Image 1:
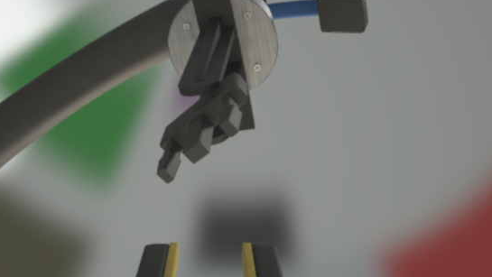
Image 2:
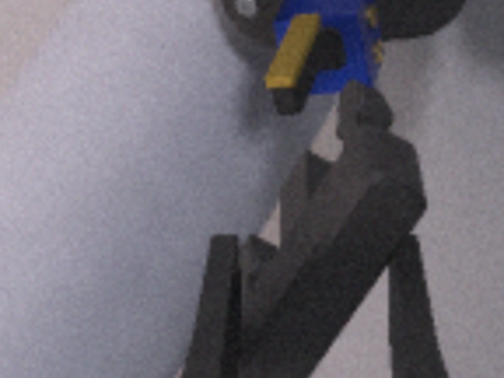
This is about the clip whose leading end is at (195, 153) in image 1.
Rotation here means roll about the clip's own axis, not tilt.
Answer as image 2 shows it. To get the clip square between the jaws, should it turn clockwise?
No
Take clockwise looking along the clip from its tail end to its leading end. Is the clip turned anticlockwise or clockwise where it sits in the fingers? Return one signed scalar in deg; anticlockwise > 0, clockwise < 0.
-30
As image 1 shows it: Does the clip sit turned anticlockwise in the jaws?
Yes
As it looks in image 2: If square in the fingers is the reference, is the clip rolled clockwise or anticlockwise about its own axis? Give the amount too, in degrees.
Clockwise, 30°
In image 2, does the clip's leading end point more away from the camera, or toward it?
Away
